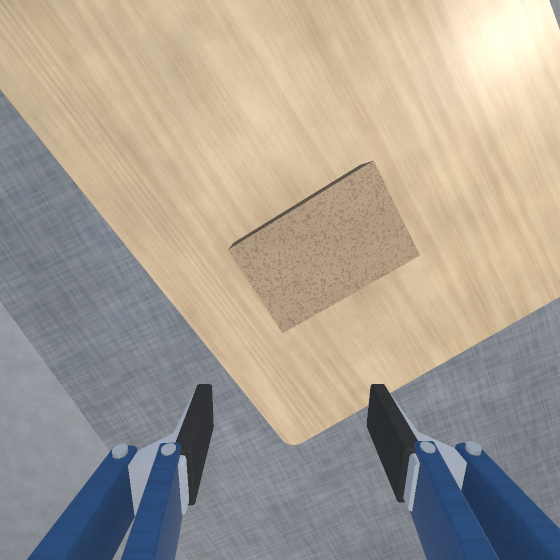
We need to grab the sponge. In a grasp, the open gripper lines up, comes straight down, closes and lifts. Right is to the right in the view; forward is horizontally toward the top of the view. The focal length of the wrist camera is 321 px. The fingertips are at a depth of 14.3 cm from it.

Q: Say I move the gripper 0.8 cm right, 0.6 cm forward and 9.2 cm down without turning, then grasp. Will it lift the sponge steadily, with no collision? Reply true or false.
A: false

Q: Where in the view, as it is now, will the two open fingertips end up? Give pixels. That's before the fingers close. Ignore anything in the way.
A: [245, 316] and [341, 316]

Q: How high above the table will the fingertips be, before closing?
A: 1.9 cm

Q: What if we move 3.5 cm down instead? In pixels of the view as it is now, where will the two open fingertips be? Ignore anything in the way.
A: [224, 365] and [350, 365]

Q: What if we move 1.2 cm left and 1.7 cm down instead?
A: [195, 384] and [334, 383]

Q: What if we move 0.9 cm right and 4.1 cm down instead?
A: [241, 359] and [362, 359]
